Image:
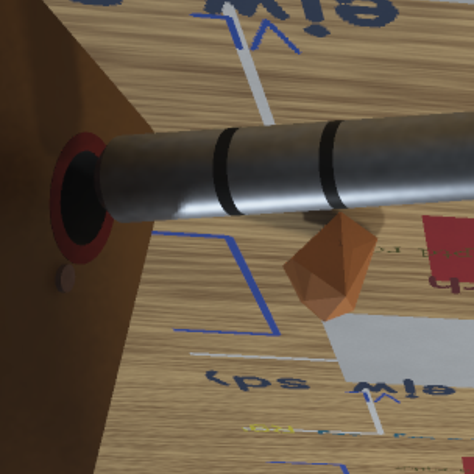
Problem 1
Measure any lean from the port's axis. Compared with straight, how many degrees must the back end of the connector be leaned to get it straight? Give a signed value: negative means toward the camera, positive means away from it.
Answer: +2°

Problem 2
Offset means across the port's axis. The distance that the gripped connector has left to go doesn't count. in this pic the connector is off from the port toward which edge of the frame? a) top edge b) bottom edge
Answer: a

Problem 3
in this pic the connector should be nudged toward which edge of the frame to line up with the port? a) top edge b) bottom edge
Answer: b

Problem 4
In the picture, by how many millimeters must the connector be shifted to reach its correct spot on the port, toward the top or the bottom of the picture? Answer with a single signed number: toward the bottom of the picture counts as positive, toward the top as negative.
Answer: +1.3 mm

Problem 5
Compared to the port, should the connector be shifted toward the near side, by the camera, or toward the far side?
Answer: Toward the far side, 2.3 mm.

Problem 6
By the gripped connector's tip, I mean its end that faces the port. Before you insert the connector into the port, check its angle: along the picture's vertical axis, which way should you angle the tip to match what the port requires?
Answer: Up

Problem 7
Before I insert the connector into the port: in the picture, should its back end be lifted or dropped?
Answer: Dropped

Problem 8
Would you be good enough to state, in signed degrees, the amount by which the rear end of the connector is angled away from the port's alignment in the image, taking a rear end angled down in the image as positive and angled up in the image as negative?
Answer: -4°
